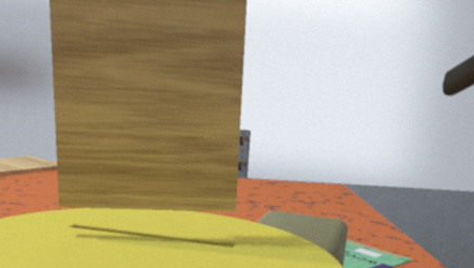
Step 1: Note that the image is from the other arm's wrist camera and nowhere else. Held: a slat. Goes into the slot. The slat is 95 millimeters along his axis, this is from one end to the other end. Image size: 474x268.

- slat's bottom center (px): (149, 208)
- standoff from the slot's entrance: 9.7 mm
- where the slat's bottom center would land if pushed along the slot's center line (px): (148, 238)

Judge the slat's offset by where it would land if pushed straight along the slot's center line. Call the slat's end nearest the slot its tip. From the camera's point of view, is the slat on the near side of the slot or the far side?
The near side.

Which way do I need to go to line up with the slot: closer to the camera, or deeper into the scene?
Deeper into the scene.

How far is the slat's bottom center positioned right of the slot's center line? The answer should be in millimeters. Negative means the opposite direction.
-0.9
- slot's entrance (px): (152, 235)

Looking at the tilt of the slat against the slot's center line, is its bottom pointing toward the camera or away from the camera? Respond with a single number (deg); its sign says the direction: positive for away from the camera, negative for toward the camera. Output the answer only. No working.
1

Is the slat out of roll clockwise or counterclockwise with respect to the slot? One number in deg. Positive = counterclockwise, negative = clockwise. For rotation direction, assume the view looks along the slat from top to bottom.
17

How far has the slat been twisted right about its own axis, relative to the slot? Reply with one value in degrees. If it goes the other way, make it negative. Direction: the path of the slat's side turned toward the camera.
17
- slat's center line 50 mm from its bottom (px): (150, 37)
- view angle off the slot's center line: 74°
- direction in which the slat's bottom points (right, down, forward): [-0.07, 0.94, 0.32]
